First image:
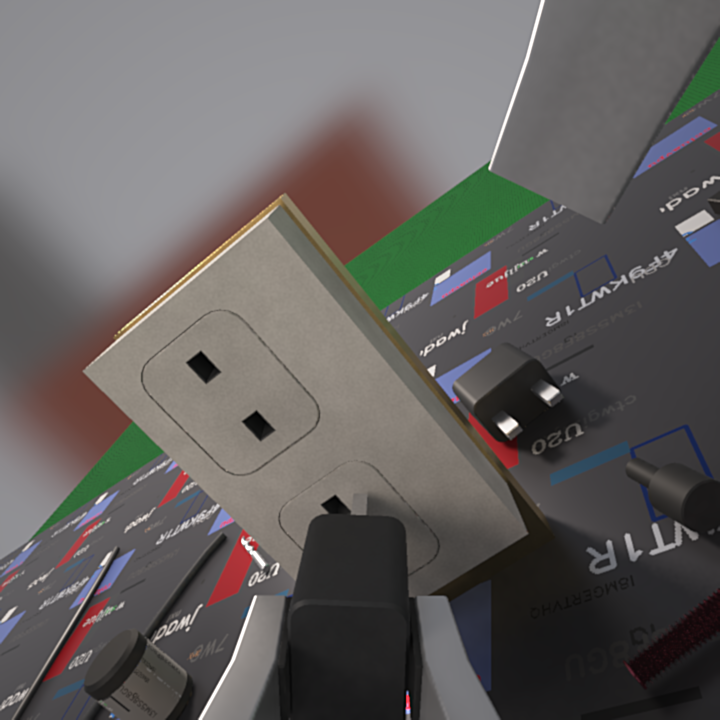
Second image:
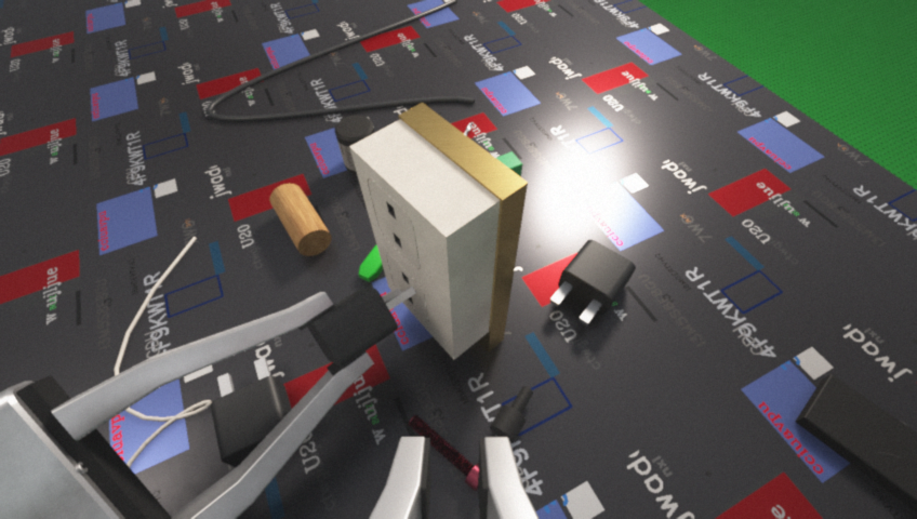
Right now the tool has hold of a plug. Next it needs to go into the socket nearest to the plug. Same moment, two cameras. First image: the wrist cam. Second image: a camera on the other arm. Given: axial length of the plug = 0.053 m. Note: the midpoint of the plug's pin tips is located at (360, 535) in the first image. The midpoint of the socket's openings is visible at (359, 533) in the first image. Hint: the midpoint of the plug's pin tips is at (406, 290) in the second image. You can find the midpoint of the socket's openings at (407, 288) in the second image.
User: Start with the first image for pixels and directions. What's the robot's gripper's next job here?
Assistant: Tilt the plug's back end 3 deg to the right and 4 deg further from the camera, pivoting on its tip. Turn it 39 deg anticlockwise, as seen from its back end. Then slide it straight in.
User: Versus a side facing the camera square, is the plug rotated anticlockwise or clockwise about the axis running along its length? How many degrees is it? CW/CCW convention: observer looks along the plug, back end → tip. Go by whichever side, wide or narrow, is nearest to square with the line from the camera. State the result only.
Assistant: 4 deg anticlockwise
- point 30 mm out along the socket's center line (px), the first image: (361, 608)
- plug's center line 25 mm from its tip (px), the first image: (355, 591)
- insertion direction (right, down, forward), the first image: [0.00, -0.35, 0.94]
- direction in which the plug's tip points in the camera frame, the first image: [0.05, -0.28, 0.96]
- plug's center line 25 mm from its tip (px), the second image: (368, 314)
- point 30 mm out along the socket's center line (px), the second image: (363, 320)
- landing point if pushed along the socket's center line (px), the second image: (407, 288)
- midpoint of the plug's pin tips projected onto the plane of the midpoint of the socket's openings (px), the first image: (359, 533)
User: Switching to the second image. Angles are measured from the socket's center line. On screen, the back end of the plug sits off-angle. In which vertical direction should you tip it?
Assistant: Down
